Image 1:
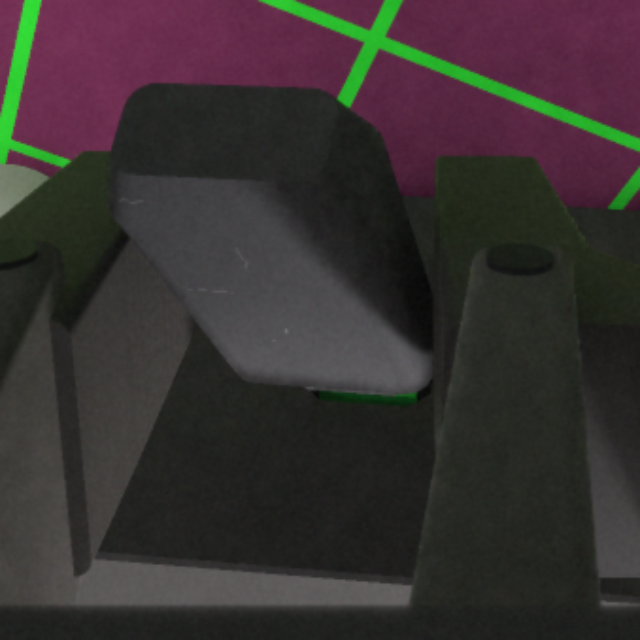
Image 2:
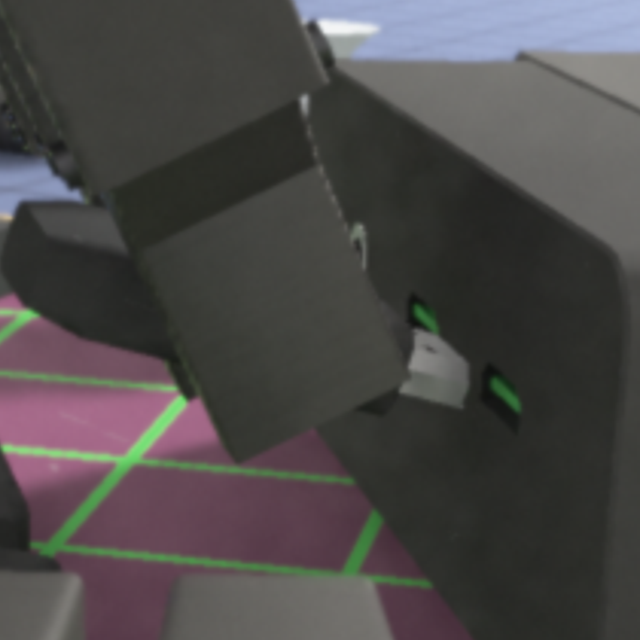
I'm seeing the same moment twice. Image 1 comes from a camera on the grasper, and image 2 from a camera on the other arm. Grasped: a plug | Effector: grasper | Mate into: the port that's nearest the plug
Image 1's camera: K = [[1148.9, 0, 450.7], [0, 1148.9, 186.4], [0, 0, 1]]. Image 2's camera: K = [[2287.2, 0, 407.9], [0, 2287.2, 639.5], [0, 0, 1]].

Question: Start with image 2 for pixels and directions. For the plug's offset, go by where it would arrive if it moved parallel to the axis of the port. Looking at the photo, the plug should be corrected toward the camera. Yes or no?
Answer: No
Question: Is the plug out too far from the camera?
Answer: No
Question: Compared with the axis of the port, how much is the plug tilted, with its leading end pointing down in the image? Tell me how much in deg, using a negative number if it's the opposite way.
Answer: 14.6
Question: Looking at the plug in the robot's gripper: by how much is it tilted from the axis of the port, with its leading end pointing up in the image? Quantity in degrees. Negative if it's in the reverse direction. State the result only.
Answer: -14.6
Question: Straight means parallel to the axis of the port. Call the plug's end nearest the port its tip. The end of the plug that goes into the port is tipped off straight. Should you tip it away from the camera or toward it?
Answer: toward
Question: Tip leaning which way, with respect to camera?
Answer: Away from the camera.
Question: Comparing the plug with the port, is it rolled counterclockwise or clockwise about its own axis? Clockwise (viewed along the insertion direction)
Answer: clockwise
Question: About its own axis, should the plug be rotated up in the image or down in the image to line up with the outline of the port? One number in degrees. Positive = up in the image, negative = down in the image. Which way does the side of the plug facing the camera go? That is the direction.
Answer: 2.9
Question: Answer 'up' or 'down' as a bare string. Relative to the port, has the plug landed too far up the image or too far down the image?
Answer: up
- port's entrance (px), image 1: (367, 384)
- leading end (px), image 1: (354, 373)
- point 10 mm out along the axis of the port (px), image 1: (363, 329)
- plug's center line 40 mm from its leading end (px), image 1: (257, 194)
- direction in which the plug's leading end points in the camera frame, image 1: [0.12, 0.49, 0.86]
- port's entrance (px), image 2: (500, 395)
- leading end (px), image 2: (446, 368)
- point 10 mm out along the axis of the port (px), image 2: (414, 397)
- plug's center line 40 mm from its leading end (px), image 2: (109, 276)
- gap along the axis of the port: 6.7 mm
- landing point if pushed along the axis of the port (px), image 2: (504, 367)
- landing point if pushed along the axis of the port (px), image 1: (357, 409)
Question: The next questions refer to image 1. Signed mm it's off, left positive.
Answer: 1.4 mm
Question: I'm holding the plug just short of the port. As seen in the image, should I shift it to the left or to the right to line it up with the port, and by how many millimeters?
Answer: To the right, 1.4 mm
